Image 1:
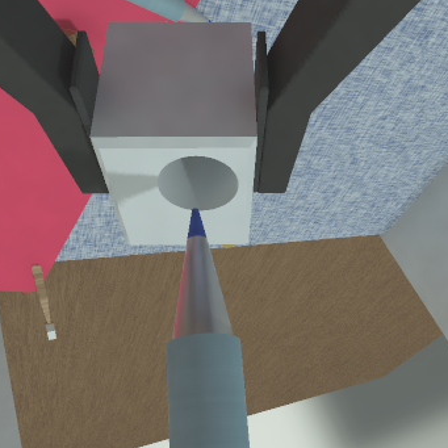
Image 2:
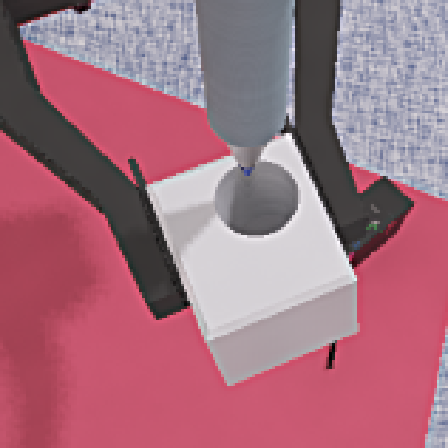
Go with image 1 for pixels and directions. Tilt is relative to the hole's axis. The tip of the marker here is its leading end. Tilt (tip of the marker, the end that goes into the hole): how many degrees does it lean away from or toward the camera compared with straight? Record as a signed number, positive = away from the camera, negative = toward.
-6.1°
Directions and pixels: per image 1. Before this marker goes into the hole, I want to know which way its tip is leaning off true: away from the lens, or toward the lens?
Toward the lens
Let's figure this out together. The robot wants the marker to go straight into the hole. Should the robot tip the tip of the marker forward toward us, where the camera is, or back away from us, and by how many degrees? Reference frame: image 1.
Back away from us, 6.1 degrees.
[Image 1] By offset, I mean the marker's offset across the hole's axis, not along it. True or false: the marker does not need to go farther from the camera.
False
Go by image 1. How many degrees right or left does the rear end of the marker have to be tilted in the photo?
4.1° left.
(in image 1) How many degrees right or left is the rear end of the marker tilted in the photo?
4.1° right.
